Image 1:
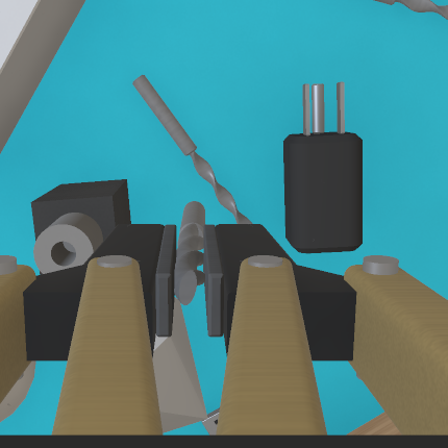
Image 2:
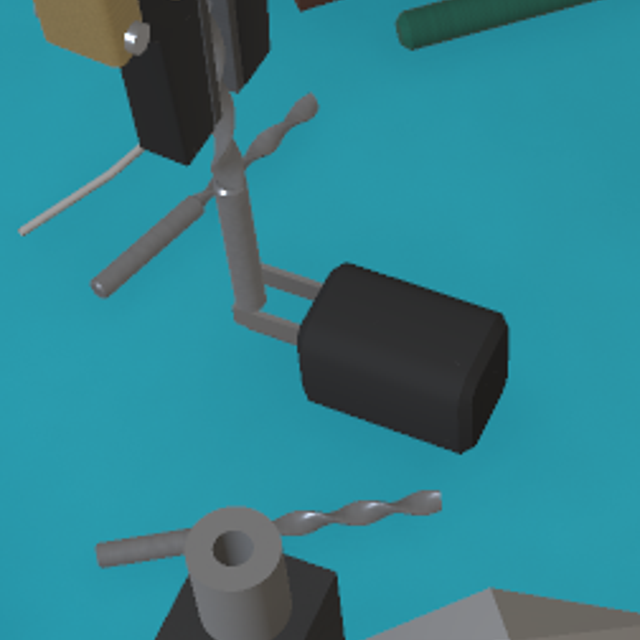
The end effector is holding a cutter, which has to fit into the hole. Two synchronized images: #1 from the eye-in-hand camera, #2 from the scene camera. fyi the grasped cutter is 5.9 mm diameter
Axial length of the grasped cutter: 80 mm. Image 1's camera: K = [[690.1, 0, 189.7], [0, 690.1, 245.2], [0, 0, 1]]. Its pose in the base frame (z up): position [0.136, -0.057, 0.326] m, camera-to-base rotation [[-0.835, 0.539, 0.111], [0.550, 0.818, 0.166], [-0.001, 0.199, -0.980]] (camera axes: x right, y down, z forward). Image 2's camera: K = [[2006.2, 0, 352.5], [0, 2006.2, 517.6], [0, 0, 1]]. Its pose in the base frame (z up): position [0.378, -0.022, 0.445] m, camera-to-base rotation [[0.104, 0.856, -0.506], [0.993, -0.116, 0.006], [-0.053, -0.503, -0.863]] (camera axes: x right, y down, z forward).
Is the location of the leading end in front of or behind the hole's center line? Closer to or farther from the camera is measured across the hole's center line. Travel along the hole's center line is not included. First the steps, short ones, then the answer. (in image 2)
Image 2: leading end at [251, 301], hole at [233, 548]
Image 1: leading end at [194, 211], hole at [63, 253]
Let g be the gap along the axis, d the offset away from image 2's camera, and s the offset to the right in image 2
s ≈ 11.8 mm
In image 2 it looks 44.6 mm out along the axis: 0.5 g + 0.86 d - 0.03 s = 44.6
In image 1 it looks -31.2 mm out along the axis: 0.28 g - 0.94 d + 0.18 s = -31.2
Solving: g = 19.1 mm, d = 41.1 mm
So: Behind
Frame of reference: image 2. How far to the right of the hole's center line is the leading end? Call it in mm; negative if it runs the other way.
+11.8
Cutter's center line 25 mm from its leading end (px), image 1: [193, 227]
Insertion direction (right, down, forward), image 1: [0.00, -0.20, 0.98]
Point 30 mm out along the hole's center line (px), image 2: [214, 463]
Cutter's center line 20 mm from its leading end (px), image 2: [239, 236]
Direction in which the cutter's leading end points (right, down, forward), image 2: [0.06, 0.49, 0.87]
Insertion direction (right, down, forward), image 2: [0.05, 0.50, 0.86]
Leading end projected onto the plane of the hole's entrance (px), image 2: [260, 359]
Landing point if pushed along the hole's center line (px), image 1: [194, 201]
